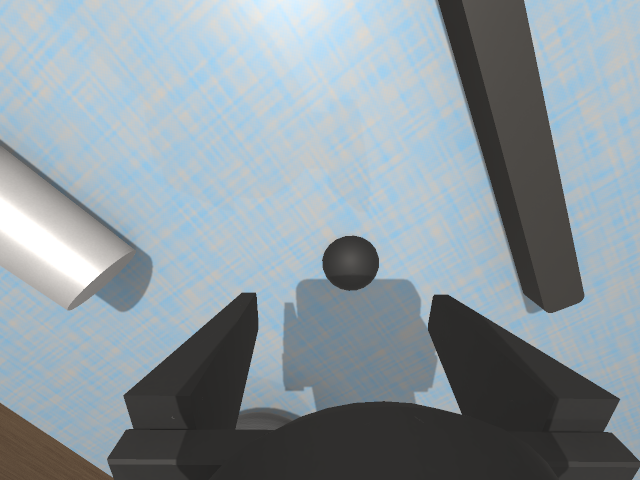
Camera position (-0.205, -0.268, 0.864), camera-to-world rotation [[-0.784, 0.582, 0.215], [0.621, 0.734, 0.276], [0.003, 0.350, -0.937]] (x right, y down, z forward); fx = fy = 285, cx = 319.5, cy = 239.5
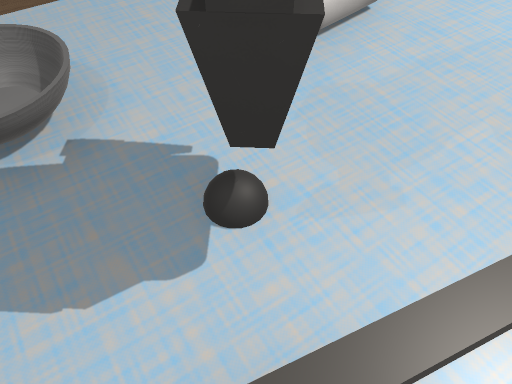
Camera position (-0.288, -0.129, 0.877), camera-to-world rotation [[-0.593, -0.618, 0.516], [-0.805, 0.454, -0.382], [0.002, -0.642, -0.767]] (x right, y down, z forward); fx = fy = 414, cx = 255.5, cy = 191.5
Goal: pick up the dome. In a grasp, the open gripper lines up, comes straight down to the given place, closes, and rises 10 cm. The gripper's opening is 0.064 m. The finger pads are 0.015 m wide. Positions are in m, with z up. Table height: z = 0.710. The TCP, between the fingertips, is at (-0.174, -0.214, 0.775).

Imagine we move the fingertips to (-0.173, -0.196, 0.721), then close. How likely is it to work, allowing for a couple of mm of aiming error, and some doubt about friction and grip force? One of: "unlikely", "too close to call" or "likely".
too close to call
